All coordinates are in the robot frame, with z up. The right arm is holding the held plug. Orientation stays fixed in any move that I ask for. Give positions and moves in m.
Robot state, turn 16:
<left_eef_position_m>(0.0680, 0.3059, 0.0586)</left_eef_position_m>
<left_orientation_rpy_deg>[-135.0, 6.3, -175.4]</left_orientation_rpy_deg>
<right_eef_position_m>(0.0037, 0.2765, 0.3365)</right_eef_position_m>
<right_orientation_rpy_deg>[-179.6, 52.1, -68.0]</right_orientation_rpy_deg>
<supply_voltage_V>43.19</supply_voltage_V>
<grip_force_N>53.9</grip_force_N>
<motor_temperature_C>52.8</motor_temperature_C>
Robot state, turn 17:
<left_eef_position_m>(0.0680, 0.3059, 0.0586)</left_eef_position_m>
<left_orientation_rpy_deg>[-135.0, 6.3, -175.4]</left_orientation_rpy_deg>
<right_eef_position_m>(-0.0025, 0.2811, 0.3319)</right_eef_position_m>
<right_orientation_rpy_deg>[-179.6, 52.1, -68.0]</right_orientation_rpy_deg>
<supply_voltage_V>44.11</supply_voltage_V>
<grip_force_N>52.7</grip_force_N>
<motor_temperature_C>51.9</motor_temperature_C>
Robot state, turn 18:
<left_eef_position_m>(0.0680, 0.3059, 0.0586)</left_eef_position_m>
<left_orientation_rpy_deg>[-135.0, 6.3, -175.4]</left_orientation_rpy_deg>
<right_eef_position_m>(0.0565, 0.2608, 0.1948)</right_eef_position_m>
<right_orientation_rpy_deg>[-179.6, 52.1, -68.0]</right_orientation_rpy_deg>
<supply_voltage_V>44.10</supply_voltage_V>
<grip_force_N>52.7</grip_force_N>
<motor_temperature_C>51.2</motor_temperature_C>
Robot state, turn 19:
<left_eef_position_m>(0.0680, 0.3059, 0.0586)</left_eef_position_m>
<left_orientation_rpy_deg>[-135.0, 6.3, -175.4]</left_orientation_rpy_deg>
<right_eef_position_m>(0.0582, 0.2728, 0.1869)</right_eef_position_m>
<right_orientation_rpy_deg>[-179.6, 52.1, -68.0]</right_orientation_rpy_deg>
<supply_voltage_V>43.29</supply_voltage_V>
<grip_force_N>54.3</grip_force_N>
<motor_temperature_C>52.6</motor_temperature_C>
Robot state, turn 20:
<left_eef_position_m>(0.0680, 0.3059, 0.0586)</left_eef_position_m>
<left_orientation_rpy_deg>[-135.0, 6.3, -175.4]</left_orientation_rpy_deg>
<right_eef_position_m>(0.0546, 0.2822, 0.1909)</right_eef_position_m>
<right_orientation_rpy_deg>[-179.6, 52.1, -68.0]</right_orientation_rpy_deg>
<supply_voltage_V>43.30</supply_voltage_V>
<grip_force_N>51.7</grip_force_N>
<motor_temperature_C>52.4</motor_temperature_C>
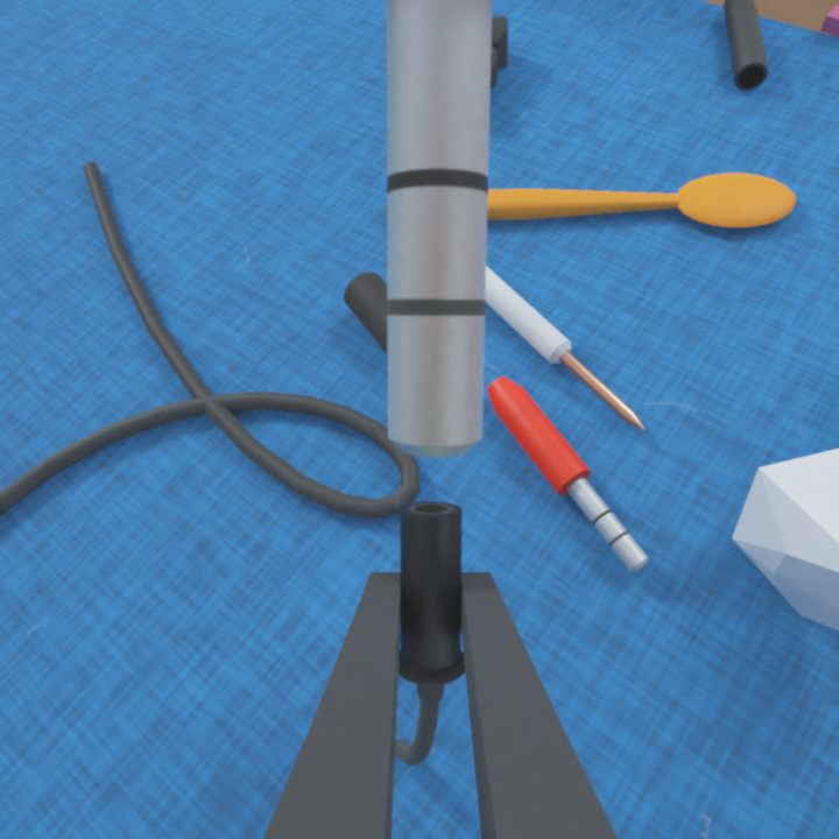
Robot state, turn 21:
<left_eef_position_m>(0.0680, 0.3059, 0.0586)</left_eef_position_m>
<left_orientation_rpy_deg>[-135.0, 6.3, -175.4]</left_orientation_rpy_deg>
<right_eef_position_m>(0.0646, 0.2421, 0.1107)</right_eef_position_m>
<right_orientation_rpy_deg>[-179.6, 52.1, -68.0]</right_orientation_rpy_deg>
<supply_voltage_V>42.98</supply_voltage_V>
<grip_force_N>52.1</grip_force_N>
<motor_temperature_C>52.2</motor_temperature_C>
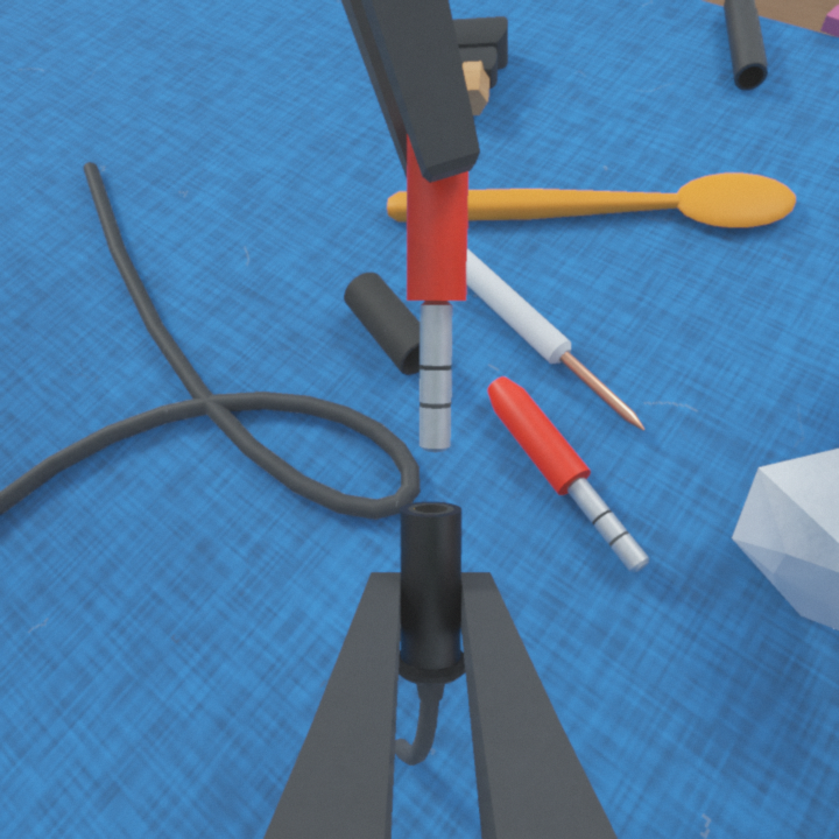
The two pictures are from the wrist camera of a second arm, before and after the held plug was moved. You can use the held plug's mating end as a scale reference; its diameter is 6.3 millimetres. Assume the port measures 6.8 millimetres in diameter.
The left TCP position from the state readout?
(0.0680, 0.3059, 0.0586)
